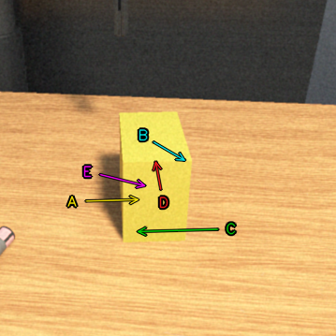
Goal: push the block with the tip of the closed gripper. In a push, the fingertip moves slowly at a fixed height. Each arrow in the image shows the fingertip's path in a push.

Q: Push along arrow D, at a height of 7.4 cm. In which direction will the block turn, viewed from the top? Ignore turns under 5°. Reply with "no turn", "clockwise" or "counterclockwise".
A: no turn
